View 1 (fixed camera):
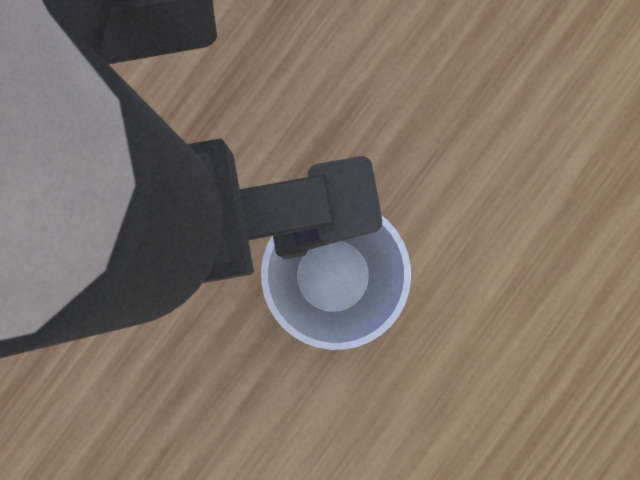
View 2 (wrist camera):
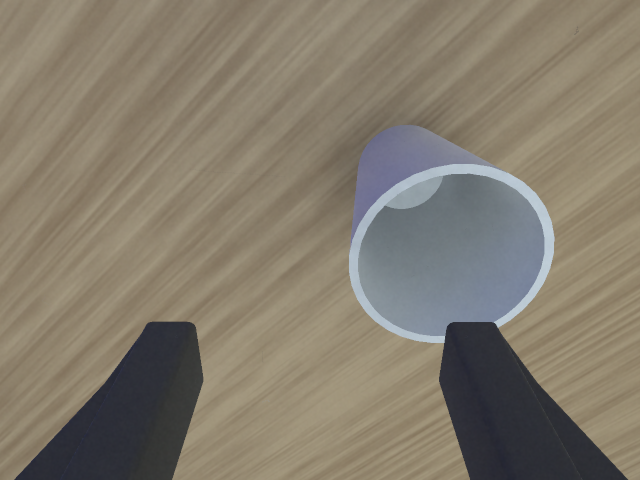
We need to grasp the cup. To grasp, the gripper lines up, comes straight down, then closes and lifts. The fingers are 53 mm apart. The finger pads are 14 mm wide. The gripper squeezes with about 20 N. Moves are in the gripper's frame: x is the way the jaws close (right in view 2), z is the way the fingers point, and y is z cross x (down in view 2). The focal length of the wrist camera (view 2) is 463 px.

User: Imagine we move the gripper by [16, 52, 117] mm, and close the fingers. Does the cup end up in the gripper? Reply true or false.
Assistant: false

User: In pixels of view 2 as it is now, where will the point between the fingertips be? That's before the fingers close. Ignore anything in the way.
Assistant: [353, 279]

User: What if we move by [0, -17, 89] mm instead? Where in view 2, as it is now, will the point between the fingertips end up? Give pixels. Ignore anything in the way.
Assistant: [321, 161]

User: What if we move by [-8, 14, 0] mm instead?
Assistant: [286, 398]
